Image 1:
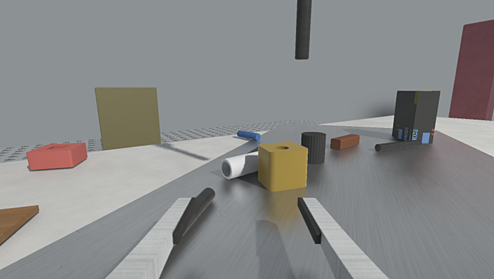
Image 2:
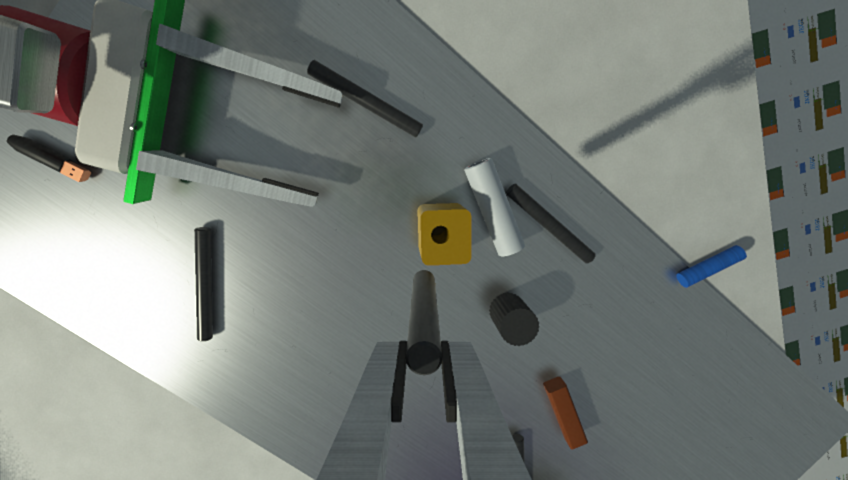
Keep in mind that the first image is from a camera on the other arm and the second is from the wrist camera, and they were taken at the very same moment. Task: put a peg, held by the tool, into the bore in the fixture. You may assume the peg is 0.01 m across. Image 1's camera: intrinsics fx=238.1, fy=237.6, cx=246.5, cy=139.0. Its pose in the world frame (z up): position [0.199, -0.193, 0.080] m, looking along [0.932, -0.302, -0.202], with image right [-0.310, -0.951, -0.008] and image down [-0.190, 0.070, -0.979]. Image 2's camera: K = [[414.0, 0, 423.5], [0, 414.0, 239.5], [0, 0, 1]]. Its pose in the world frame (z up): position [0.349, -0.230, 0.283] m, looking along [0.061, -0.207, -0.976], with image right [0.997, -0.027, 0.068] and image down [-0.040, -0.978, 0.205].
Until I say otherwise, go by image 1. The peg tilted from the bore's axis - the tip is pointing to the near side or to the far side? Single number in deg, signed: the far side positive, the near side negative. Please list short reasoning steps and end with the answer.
If it were straight, the peg would be seen about 97° from end-on
It's seen about 93° from end-on
Its tail end leans 97 - 93 = 4° to the near side, so its tip points to the far side
So: +4
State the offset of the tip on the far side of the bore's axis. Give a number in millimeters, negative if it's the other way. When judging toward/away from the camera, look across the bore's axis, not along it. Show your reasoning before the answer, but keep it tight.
Image 1: tip at (301, 59), bore at (281, 147)
Image 2: tip at (424, 280), bore at (440, 234)
Let g be the gap along the axis, d the offset away from image 1's camera, and s the offset to the right in image 1
s ≈ 13.1 mm
In image 1 it looks 64.8 mm out along the axis: 0.97 g + 0.23 d - 0.01 s = 64.8
In image 2 it looks 14.4 mm out along the axis: 0.22 g + 0.81 d + 0.55 s = 14.4
Solving: g = 69.3 mm, d = -9.9 mm
So: -9.9
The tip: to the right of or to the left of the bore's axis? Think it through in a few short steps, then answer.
Tip at (301, 59), bore at (281, 147)
Gap along the axis ≈ 69.2 mm
Pushed straight in, it lands at (298, 151)
Its miss has a component of 16.4 px right
Scale that way ≈ 1.25 px/mm
Offset = 16.4 / 1.25 = 13.1 mm
So: right
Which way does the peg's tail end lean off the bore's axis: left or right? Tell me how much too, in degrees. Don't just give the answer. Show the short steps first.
Tip at (301, 59)
30 mm back along its center line: (303, 14)
If it were straight, that would be at (303, 14)
The difference has a component of 0.3 px right
At about 1.47 px/mm, that's 0.3 / 1.47 = 0.2 mm
Its tail end leans asin(0.2 / 30) = 0° that way
So: 0°
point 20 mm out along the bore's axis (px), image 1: (282, 124)
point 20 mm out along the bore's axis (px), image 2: (444, 241)
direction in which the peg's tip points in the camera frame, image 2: [0.00, -0.18, 0.98]
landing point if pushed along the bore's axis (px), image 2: (416, 246)
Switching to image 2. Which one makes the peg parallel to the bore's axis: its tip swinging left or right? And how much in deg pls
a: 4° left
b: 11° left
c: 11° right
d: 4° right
a
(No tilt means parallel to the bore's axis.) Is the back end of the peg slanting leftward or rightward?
It slants leftward.
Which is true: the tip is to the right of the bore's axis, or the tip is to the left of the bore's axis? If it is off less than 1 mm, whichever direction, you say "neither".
left
